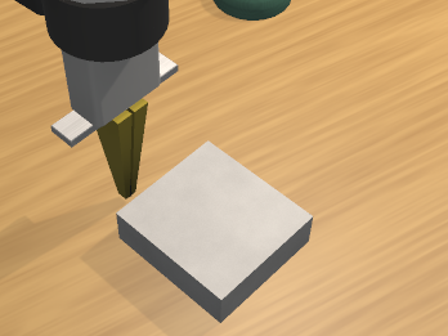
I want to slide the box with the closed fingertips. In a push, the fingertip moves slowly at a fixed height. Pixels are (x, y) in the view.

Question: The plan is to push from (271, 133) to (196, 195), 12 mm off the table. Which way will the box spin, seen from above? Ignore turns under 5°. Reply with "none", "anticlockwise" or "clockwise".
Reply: anticlockwise
